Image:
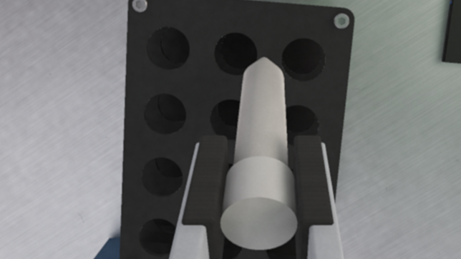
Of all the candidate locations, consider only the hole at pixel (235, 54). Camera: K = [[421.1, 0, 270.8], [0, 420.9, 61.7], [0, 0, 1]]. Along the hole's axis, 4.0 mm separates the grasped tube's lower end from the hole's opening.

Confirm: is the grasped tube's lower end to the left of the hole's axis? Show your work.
Tip at (264, 61), hole at (235, 54)
Gap along the axis ≈ 4.0 mm
Pushed straight in, it lands at (264, 60)
Its miss has a component of 29.0 px right
Scale that way ≈ 2.38 px/mm
Offset = 29.0 / 2.38 = 12.2 mm
Answer: no

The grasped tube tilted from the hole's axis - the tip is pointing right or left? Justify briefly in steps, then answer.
Tip at (264, 61)
50 mm back along its center line: (261, 141)
If it were straight, that would be at (255, 84)
The difference has a component of 5.3 px right
At about 3.34 px/mm, that's 5.3 / 3.34 = 1.6 mm
Its back end leans asin(1.6 / 50) = 2° that way, so its tip points left
Answer: left

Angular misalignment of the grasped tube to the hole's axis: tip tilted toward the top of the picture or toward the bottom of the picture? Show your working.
Tip at (264, 61)
50 mm back along its center line: (261, 141)
If it were straight, that would be at (255, 84)
The difference has a component of 59.9 px toward the bottom of the picture
At about 3.26 px/mm, that's 59.9 / 3.26 = 18.4 mm
Its back end leans asin(18.4 / 50) = 22° that way, so its tip points toward the top of the picture
Answer: up

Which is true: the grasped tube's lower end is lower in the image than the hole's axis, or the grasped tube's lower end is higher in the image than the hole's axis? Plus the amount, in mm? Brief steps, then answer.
Tip at (264, 61), hole at (235, 54)
Gap along the axis ≈ 4.0 mm
Pushed straight in, it lands at (264, 60)
Its miss has a component of 5.7 px toward the bottom of the picture
Scale that way ≈ 2.37 px/mm
Offset = 5.7 / 2.37 = 2.4 mm
Answer: lower, 2.4 mm
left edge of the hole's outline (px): (213, 54)
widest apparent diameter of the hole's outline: 44 px
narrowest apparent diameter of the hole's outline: 43 px
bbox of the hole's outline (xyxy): [213, 32, 257, 75]
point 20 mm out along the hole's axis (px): (229, 60)
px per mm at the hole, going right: 2.4
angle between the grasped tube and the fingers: 0°
